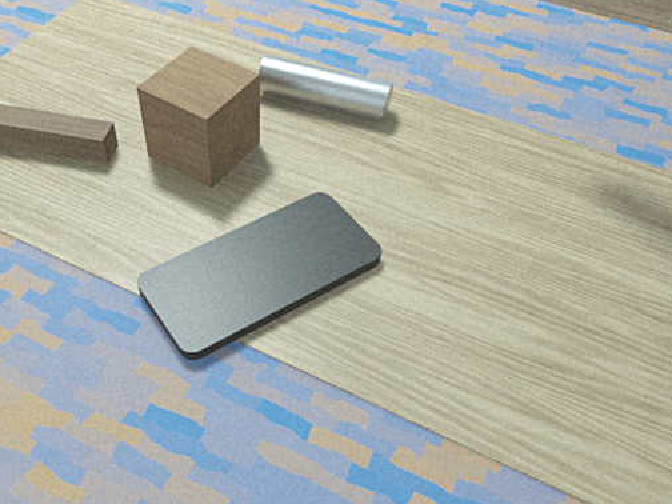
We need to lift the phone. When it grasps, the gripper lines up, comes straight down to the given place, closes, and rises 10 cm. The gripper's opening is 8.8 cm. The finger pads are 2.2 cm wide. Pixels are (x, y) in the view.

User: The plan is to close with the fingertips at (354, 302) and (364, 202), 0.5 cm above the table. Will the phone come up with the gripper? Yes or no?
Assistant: No
